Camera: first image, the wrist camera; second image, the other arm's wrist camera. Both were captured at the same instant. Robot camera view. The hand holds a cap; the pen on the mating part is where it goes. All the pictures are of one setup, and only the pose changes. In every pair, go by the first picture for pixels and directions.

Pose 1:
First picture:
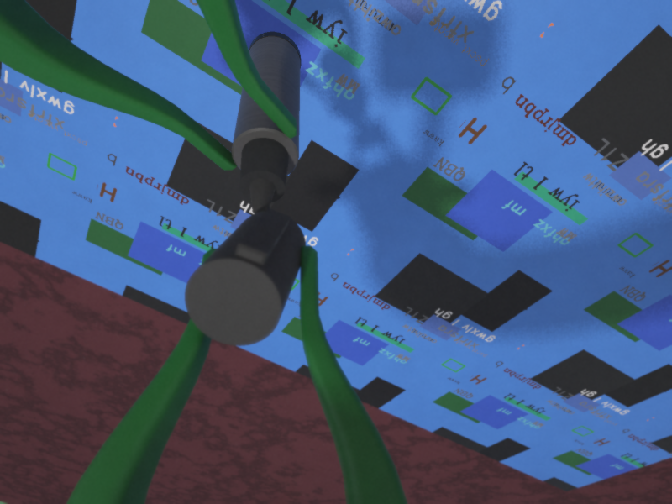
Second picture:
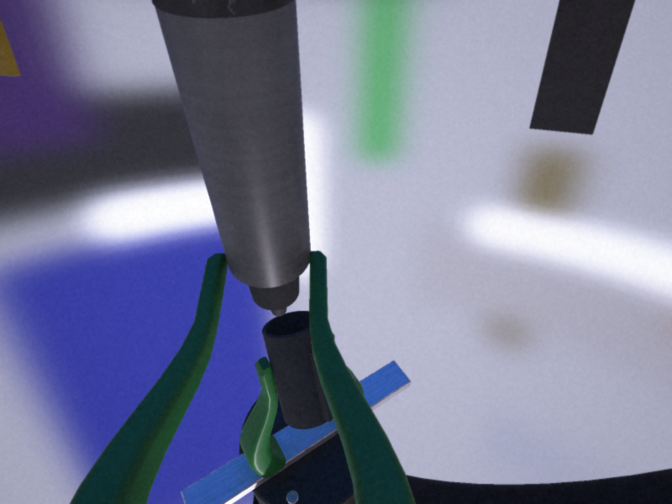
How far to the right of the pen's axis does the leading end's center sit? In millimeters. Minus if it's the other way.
4
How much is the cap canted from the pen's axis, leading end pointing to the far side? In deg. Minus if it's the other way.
30
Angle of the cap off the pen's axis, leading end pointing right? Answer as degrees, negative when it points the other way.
12
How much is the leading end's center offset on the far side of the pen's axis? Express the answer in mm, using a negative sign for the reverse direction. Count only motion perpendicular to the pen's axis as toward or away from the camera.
1
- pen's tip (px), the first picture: x=260, y=210
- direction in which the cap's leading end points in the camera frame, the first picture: [0.07, -0.35, 0.93]

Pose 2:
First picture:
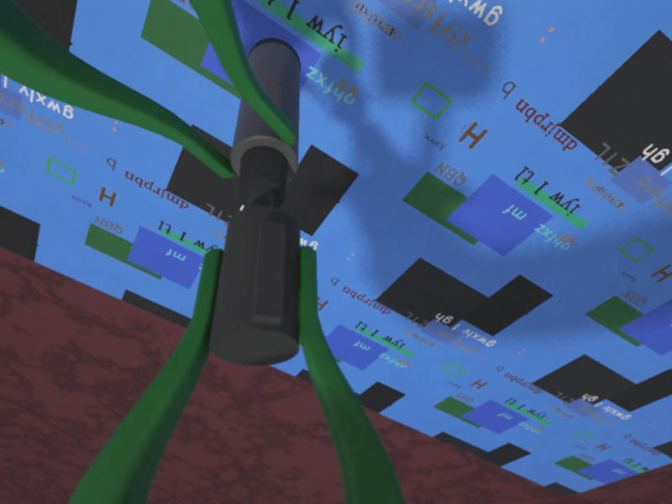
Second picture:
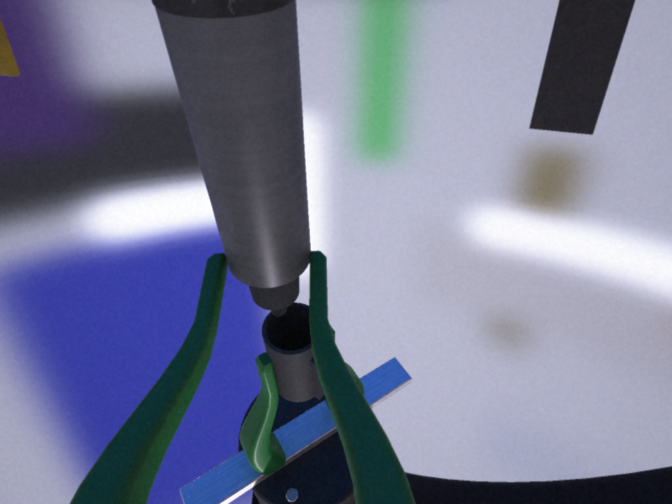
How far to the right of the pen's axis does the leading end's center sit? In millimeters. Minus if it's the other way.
2
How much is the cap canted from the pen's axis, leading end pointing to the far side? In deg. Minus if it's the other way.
0
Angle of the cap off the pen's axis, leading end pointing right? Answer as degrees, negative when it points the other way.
0
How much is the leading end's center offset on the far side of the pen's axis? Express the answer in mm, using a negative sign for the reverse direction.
-3
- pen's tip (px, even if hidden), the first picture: x=259, y=219
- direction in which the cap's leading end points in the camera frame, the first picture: [-0.05, -0.79, 0.61]

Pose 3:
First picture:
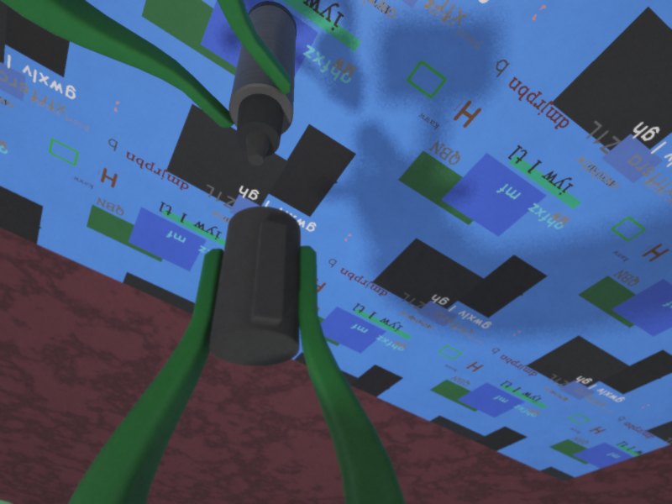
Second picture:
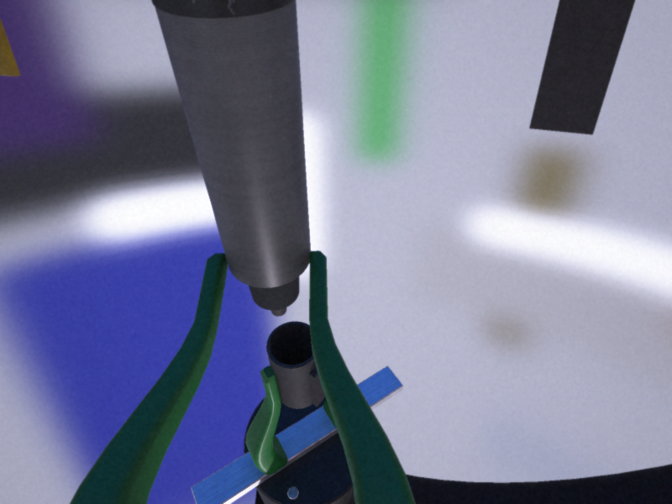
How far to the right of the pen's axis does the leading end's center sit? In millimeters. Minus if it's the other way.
4
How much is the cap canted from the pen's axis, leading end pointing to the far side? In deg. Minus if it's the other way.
0
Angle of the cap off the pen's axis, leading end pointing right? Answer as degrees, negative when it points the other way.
0
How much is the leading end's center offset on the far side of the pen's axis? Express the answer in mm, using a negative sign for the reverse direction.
1
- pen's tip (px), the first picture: x=255, y=159
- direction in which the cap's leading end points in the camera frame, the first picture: [-0.05, -0.79, 0.61]
